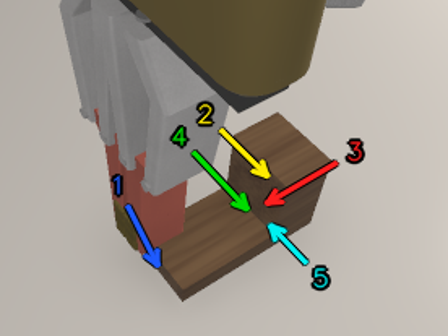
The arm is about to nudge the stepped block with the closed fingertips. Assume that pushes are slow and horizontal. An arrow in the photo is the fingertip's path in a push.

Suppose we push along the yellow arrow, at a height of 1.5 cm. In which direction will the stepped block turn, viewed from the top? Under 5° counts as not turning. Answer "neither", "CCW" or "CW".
CW
